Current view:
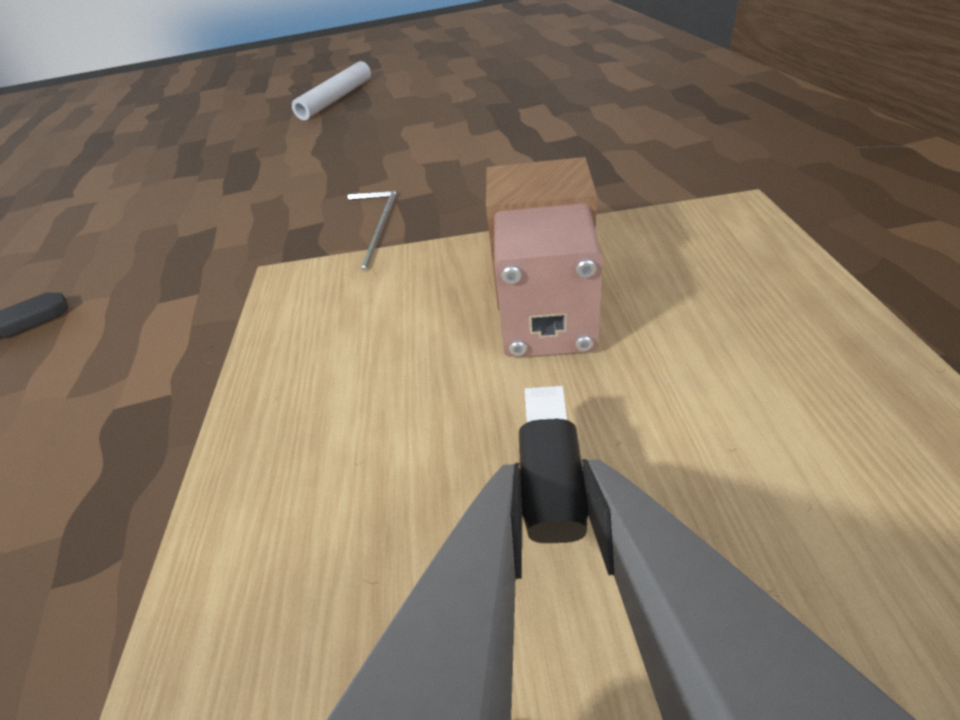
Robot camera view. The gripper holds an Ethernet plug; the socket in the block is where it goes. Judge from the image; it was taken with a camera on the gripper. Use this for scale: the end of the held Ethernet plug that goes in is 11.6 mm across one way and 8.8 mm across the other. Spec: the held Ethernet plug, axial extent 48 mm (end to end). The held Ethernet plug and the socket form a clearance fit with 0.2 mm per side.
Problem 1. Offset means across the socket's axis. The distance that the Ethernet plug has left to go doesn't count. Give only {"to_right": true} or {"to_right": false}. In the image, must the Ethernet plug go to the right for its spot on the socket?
{"to_right": true}

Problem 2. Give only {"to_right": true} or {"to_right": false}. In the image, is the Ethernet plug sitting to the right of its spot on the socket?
{"to_right": false}

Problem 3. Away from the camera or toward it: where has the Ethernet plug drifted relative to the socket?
Toward it

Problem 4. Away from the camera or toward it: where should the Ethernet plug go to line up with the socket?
Away from it
